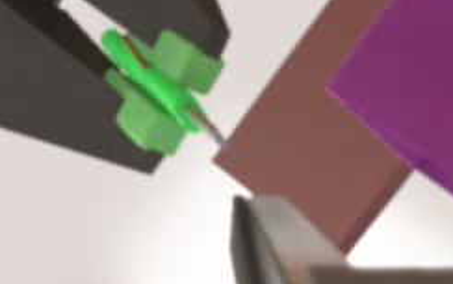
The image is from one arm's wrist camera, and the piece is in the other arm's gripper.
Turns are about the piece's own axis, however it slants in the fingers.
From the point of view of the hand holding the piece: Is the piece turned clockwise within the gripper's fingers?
no
